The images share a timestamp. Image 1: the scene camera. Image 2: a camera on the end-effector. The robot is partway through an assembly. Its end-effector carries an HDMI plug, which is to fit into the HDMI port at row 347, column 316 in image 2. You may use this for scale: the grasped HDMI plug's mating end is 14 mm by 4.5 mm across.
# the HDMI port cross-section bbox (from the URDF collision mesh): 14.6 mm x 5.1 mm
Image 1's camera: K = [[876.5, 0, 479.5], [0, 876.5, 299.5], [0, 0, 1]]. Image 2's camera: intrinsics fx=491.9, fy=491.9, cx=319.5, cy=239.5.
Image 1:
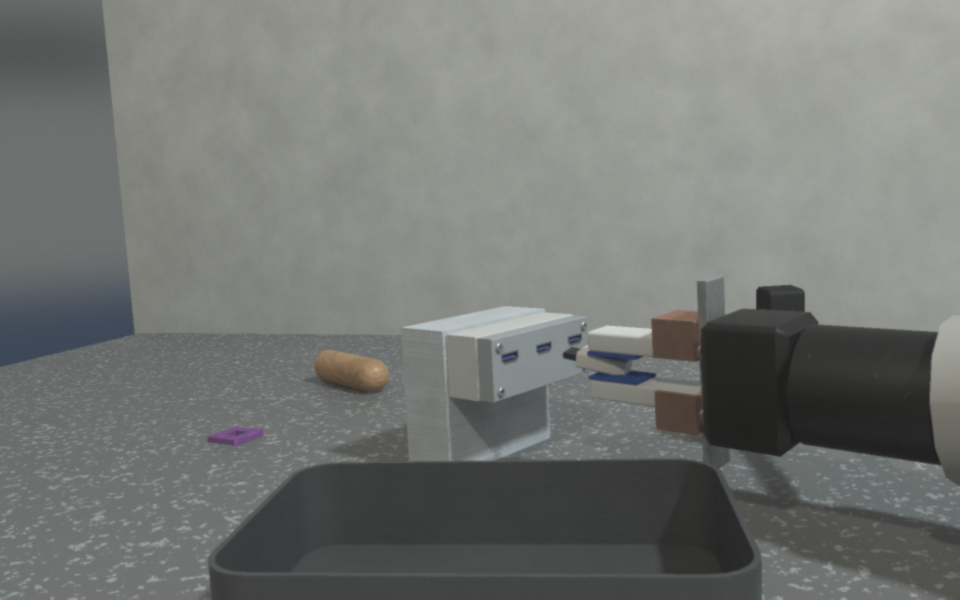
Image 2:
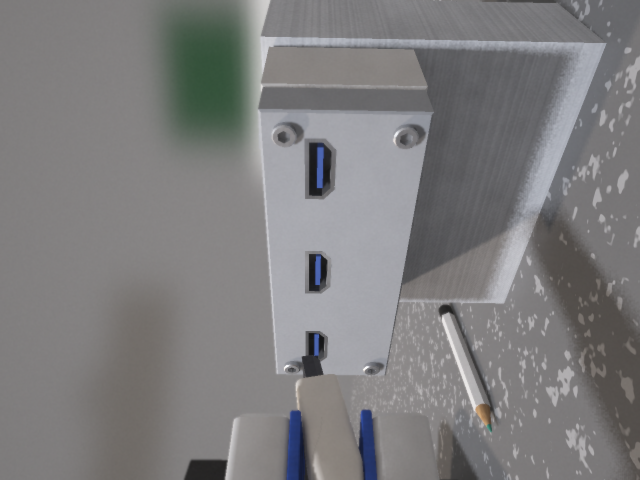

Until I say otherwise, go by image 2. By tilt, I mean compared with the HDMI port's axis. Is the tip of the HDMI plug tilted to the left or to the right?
The tip is tilted to the left.
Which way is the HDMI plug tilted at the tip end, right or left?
Left
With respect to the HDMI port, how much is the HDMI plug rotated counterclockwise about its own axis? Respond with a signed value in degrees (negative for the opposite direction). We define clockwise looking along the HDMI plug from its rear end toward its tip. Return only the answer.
2
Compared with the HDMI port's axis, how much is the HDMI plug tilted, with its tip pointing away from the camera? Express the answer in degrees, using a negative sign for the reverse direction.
15
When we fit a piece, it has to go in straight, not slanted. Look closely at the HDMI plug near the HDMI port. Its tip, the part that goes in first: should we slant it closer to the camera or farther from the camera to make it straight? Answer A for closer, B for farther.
A
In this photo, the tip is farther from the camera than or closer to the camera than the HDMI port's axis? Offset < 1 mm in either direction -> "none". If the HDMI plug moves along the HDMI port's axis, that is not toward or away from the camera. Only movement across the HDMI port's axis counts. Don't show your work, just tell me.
closer
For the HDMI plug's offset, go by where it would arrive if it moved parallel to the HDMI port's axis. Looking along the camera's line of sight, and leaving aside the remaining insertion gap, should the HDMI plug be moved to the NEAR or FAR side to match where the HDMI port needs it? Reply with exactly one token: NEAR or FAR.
FAR
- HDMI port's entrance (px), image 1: (510, 357)
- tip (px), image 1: (566, 352)
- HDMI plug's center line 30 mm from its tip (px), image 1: (614, 363)
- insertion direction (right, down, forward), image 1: [-0.75, -0.04, 0.65]
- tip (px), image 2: (311, 375)
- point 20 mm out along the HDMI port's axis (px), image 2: (315, 403)
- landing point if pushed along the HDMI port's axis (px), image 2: (313, 300)
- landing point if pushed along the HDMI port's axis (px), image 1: (532, 349)
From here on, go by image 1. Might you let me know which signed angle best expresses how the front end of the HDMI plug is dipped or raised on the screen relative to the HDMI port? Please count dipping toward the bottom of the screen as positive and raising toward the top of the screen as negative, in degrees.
-6°
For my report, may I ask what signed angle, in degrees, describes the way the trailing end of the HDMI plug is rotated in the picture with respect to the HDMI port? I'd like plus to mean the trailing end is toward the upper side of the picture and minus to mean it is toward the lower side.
-6°
